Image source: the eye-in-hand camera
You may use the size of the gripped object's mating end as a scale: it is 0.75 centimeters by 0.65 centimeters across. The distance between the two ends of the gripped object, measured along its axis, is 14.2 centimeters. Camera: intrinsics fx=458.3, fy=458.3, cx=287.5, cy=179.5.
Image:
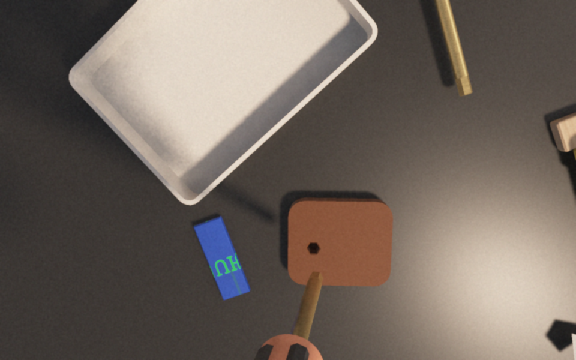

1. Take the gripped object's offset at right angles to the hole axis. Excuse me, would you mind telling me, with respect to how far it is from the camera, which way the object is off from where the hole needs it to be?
Too far from the camera
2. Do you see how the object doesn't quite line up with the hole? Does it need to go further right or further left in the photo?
It needs to go further left.
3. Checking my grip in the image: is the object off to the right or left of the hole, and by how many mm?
Right, 1 mm
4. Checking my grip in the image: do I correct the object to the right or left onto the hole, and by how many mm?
Left, 1 mm
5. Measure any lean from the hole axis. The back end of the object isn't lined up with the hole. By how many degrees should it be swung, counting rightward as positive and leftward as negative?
+7°
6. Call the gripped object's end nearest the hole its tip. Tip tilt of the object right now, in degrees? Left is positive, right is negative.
-7°
